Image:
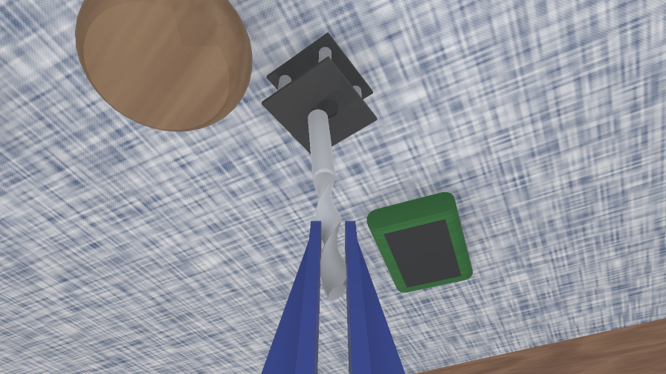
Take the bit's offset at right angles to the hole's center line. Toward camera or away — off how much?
3.0 mm away from the camera.
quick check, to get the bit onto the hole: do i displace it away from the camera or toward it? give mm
toward the camera, 3.0 mm
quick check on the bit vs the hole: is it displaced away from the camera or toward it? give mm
away from the camera, 3.0 mm
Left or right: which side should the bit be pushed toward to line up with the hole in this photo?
right
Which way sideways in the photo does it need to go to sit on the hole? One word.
right
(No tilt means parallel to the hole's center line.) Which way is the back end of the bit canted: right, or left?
It's canted right.
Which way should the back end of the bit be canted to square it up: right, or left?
It should be canted left.
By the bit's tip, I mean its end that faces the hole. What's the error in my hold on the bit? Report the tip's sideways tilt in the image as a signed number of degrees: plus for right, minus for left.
-4°
